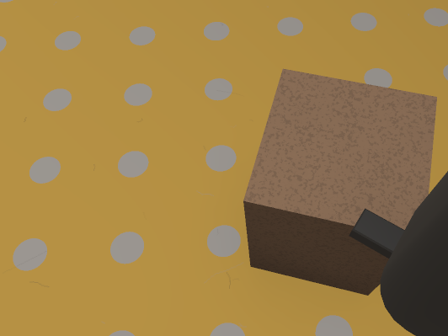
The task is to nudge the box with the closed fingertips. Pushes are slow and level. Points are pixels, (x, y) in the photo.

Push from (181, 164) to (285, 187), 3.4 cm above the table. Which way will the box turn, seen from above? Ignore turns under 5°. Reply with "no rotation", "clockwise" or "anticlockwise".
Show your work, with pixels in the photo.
In the photo, it goes mostly right.
The center of mass is at (329, 194). Projected to the push's height, it's at (328, 199).
The push's line passes through the center of mass.
Pushing right, through the center of mass, slides it with almost no turn.
Answer: no rotation
